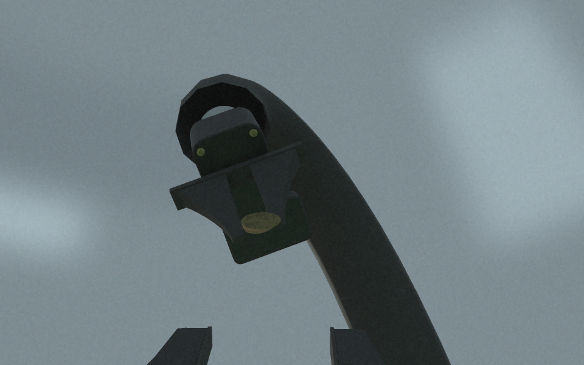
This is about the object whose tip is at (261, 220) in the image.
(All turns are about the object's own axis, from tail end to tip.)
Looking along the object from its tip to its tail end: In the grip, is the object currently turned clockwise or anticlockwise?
clockwise
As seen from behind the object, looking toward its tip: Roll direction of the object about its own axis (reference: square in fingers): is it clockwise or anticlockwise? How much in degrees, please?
18° anticlockwise
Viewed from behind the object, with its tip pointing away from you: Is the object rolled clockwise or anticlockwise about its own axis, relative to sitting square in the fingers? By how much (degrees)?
18° anticlockwise
